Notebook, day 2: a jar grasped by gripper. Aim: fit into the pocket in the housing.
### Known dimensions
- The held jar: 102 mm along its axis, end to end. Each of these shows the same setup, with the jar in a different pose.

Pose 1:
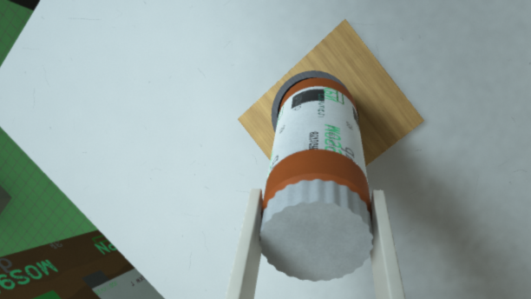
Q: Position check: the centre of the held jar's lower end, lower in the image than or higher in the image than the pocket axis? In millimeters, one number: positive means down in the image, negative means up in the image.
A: 1.4
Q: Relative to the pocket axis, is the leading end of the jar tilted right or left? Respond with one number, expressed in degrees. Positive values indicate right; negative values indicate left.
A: -8
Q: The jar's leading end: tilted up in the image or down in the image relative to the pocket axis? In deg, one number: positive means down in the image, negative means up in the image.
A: -31
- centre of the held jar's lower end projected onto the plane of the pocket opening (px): (322, 117)

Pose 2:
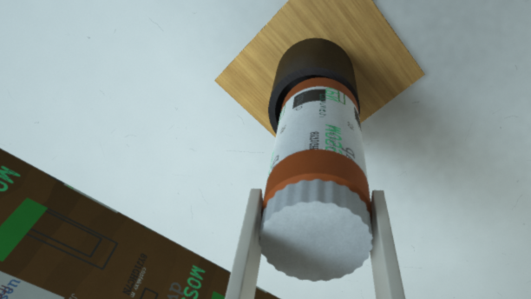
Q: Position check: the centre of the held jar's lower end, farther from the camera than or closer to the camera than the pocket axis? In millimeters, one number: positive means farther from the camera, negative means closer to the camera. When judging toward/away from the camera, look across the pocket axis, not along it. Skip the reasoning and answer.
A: -0.3
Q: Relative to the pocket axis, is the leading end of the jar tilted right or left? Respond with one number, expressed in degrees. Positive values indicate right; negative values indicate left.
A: 1
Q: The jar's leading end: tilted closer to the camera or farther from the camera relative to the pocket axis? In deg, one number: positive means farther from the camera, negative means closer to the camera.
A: 0
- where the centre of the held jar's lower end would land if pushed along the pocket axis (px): (319, 113)

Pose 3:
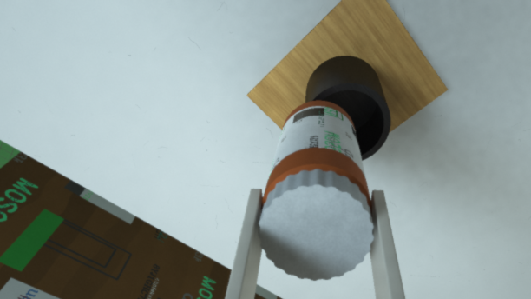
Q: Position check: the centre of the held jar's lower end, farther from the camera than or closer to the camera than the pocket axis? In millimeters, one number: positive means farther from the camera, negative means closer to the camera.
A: 1.1
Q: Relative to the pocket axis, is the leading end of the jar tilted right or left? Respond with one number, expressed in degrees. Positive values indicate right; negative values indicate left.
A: 0
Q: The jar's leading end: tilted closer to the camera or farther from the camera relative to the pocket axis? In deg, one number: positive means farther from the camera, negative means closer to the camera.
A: 8
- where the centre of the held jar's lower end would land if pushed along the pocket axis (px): (318, 130)

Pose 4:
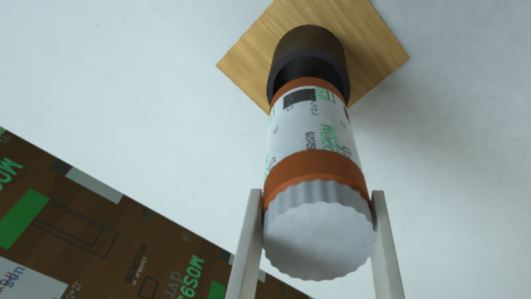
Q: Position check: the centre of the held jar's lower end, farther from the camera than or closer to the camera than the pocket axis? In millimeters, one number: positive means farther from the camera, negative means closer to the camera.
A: -0.3
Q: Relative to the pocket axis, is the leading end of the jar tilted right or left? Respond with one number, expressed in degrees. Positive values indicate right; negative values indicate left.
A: -3
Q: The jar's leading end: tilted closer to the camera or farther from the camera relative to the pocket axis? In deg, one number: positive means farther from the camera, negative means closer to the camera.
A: 0
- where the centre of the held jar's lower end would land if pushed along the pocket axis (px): (308, 92)

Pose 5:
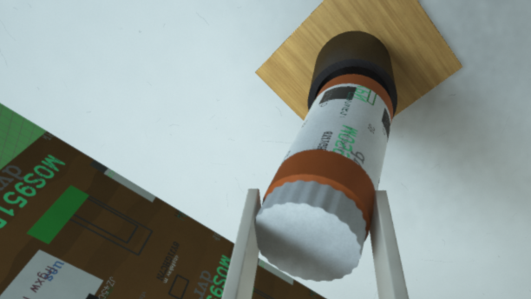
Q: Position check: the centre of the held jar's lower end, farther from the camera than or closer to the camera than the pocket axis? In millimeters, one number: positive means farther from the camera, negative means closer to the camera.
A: -2.7
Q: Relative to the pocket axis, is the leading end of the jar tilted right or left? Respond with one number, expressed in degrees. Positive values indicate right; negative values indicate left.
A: 9
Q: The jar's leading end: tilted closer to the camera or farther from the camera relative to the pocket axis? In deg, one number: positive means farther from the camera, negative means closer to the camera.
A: -1
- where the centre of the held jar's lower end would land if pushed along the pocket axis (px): (353, 100)

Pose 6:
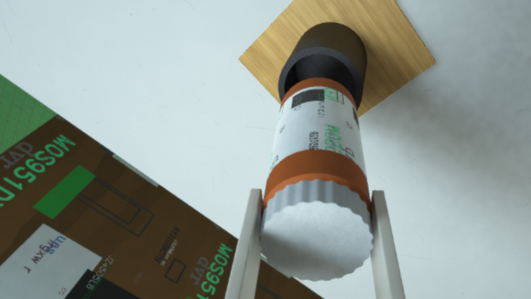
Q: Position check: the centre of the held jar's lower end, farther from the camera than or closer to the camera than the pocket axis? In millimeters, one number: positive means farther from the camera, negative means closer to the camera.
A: 1.4
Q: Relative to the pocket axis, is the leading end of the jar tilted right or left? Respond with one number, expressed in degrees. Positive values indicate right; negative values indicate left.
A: -8
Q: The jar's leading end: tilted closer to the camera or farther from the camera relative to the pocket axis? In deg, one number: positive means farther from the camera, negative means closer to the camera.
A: 3
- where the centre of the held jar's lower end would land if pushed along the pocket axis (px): (324, 95)

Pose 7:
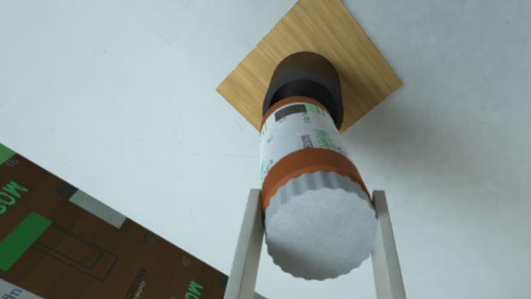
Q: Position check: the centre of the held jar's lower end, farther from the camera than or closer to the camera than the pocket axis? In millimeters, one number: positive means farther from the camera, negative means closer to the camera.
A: 0.6
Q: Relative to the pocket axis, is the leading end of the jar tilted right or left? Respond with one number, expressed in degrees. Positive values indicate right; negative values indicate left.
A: -8
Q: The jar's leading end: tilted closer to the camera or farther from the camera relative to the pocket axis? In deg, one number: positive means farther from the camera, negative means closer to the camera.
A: 4
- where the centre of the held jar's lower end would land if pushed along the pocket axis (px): (299, 114)

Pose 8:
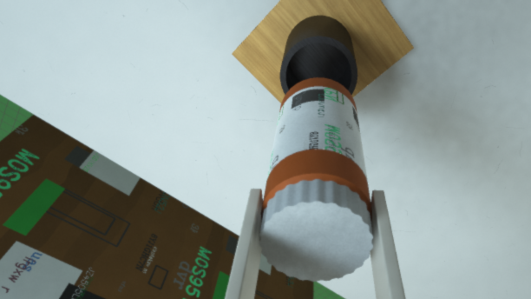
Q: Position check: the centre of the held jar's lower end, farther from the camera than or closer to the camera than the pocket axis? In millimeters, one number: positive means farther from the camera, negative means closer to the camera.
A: 0.0
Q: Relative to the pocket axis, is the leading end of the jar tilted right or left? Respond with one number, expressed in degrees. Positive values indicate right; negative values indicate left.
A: 0
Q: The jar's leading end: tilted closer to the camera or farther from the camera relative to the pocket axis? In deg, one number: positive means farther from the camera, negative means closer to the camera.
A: 0
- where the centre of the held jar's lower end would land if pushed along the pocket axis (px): (318, 77)
